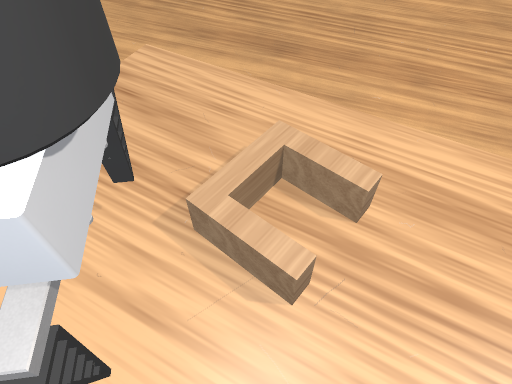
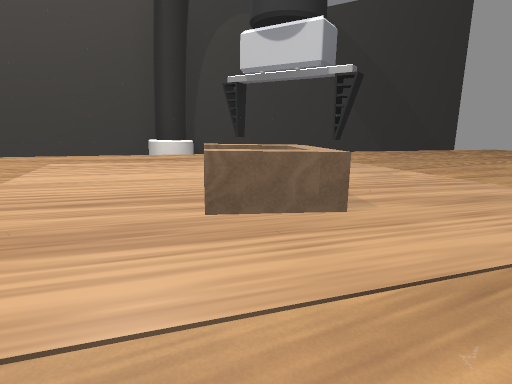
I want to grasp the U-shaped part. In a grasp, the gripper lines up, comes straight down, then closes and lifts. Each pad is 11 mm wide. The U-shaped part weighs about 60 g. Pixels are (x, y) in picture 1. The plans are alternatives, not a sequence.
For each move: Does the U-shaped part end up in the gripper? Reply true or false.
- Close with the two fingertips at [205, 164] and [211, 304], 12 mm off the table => false
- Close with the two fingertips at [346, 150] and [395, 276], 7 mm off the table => false
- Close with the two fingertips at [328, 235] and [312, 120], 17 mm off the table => true
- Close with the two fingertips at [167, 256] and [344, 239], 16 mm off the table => true
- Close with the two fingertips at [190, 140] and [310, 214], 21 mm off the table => true
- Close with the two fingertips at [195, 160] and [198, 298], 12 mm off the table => false
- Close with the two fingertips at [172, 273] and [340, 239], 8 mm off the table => true
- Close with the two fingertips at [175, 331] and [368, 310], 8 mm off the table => false
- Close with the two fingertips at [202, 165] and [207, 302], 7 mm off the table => false
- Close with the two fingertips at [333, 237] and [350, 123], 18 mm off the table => true
